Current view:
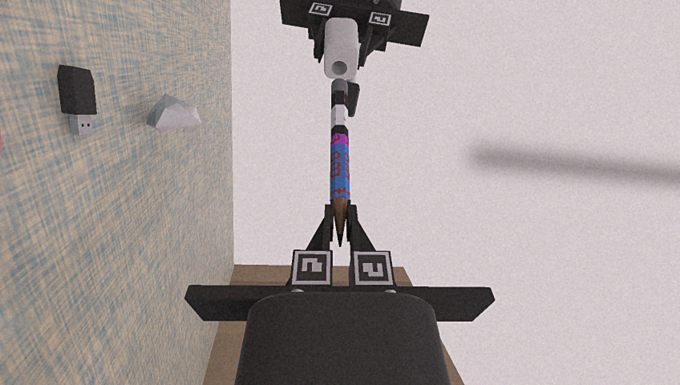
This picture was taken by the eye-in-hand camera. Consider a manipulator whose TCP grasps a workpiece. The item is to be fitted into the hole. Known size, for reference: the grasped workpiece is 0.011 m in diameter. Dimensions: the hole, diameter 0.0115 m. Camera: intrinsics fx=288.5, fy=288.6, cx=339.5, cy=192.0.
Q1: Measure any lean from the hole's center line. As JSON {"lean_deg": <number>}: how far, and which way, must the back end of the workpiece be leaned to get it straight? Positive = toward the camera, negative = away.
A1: {"lean_deg": 4}
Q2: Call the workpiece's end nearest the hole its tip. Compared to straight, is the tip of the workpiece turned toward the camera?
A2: Yes
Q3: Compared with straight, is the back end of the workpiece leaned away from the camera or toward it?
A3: Away from the camera
